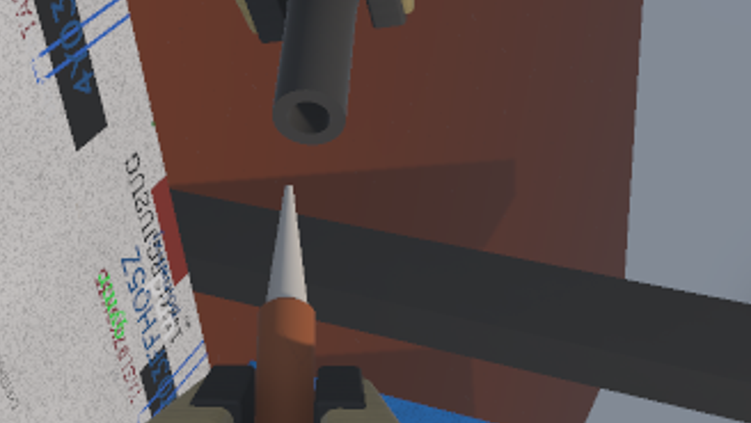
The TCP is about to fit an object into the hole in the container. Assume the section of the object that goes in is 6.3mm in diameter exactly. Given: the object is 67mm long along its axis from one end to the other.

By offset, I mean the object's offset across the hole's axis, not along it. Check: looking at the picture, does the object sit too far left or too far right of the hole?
Too far left
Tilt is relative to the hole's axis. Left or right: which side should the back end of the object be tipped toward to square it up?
Left
